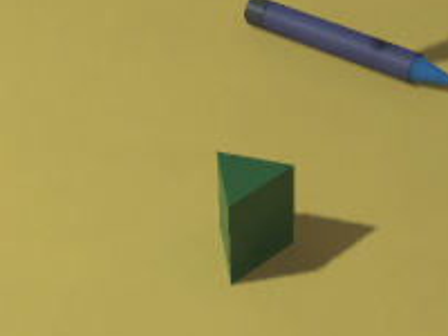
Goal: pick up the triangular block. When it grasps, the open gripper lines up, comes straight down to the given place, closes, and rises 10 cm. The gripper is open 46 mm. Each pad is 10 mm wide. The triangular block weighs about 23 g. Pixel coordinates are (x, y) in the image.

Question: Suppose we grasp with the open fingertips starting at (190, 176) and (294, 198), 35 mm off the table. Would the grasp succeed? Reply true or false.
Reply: true
